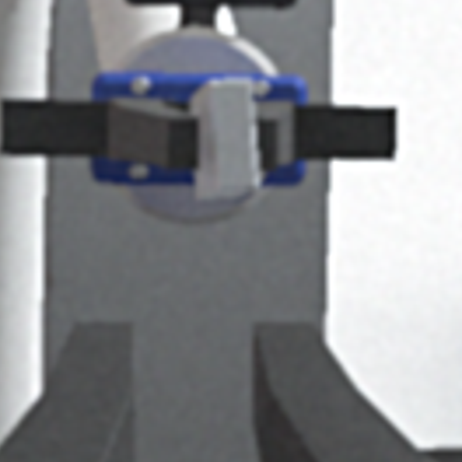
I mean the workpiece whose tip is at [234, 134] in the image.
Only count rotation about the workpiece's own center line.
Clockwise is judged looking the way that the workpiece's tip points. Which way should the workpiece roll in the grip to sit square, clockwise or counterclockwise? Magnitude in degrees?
counterclockwise, 5 degrees
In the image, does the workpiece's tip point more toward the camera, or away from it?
toward
